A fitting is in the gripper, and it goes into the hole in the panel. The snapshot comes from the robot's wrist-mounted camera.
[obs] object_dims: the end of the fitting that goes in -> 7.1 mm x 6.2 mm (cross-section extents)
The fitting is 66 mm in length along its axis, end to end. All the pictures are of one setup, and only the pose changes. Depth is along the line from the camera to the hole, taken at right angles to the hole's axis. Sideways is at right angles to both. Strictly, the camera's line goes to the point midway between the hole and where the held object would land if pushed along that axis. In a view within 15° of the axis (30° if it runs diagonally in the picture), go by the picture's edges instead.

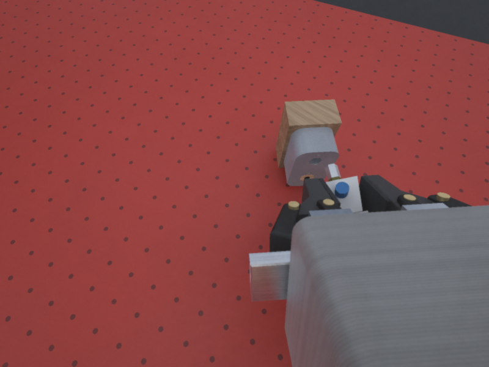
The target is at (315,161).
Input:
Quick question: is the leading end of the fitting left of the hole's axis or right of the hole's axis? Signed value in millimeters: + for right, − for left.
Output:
8.2

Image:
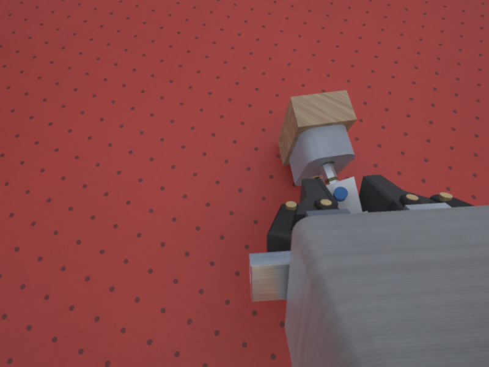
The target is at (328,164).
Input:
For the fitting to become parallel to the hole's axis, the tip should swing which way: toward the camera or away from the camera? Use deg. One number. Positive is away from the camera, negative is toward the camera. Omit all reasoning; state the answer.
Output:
3
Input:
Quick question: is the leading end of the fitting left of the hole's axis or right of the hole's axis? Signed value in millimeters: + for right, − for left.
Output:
-1.5

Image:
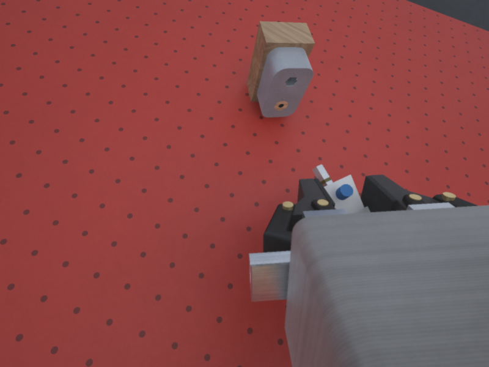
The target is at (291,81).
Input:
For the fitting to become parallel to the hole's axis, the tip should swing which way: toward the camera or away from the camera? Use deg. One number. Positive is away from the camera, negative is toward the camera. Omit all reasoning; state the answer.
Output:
9
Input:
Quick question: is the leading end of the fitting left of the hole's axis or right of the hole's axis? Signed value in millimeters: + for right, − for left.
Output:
-1.3

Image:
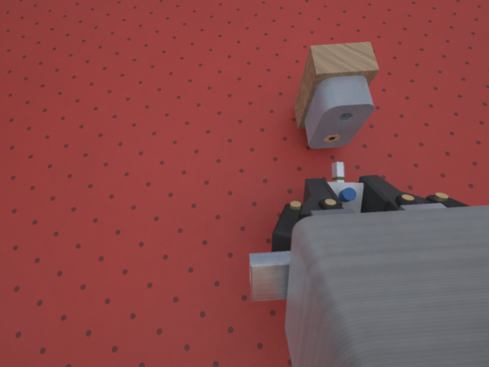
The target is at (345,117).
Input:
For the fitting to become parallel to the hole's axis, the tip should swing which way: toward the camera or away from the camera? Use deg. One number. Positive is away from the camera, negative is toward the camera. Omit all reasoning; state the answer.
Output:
5
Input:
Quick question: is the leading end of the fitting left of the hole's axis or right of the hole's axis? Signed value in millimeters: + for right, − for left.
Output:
-8.8

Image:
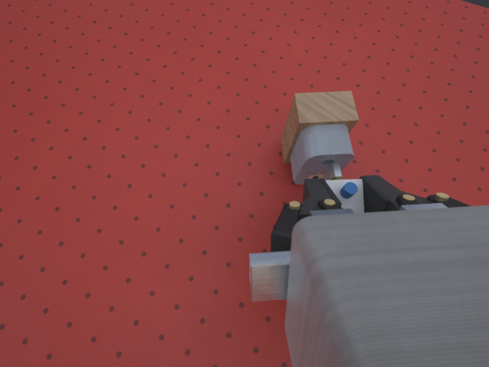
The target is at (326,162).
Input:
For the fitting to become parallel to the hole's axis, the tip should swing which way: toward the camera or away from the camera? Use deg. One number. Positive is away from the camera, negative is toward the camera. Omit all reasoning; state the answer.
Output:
-4
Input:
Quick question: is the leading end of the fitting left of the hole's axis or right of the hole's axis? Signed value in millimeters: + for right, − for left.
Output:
3.4

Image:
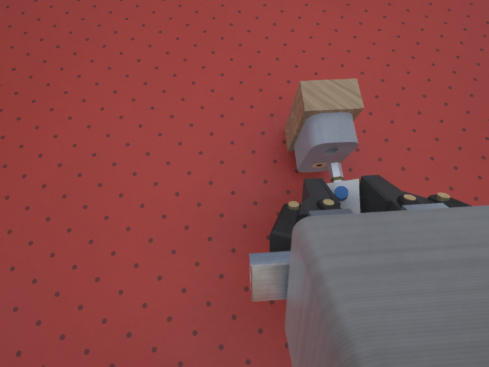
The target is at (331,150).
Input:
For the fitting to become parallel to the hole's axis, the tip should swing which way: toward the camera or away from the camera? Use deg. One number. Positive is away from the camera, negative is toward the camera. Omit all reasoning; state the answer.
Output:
0
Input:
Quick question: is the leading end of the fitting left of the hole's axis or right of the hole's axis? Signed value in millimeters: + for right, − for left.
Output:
0.2
